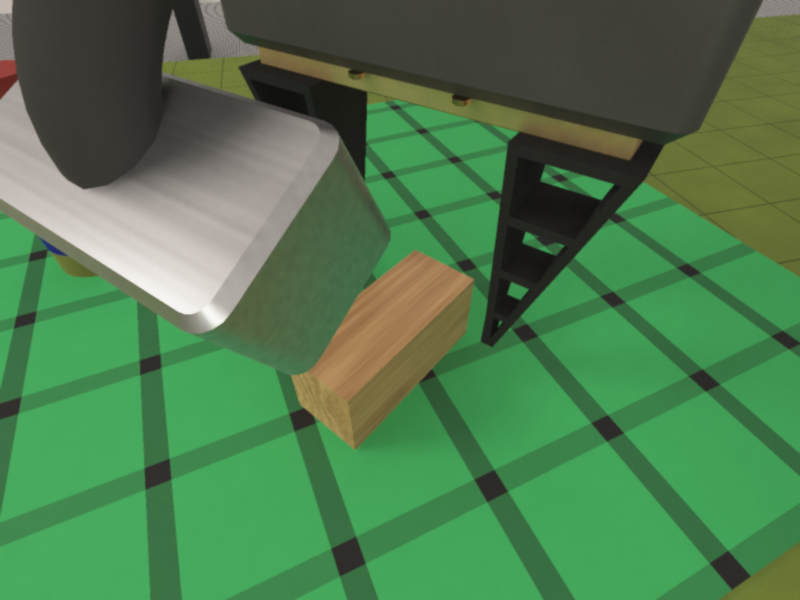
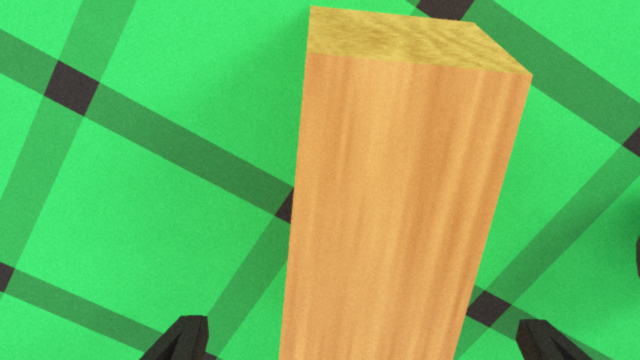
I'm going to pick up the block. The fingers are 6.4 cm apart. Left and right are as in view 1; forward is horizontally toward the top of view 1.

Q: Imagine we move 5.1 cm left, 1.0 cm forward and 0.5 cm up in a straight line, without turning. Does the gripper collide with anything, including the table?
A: Yes
